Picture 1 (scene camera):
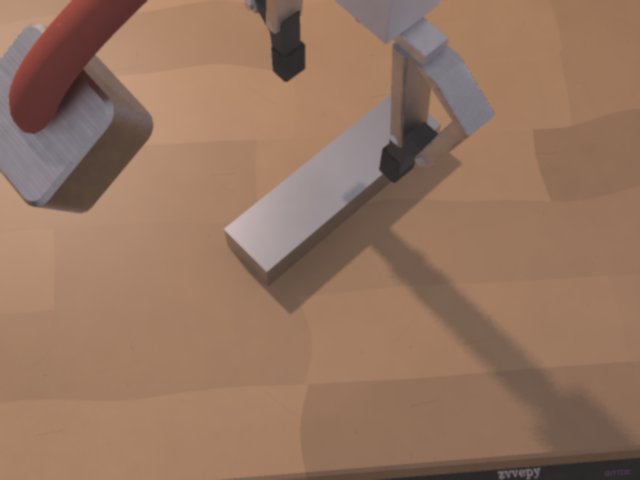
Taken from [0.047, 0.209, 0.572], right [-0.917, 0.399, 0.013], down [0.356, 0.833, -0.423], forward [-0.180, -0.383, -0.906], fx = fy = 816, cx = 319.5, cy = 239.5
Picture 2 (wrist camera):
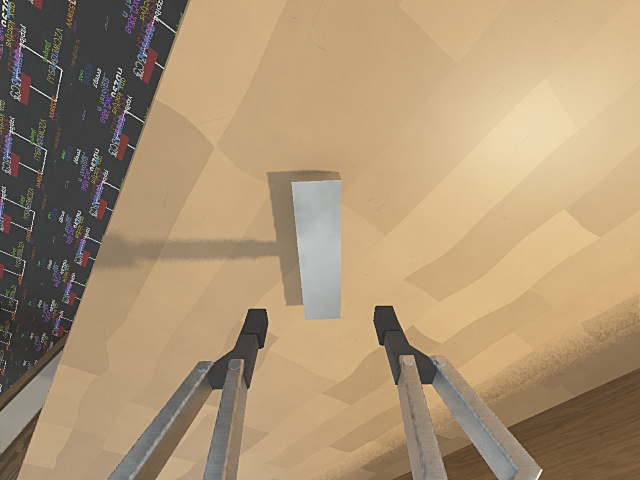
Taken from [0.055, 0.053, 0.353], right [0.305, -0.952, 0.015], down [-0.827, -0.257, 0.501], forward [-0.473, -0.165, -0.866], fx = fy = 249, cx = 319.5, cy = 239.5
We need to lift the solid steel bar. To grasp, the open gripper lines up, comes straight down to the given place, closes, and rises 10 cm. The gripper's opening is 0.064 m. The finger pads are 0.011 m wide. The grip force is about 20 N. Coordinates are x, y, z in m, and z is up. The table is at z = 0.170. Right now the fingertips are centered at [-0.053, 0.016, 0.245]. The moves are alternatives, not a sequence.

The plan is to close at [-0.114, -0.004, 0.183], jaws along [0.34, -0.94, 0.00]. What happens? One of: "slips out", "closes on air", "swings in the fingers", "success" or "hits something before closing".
swings in the fingers

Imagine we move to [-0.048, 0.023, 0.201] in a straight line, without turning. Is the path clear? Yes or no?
Yes

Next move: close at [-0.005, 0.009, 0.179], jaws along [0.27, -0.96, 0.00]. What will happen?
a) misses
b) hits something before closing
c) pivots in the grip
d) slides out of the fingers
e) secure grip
b

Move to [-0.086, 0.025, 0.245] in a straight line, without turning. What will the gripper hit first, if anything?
Nothing

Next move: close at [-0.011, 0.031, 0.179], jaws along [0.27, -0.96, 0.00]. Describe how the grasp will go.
It swings in the fingers, since they grip too far from its center of mass.
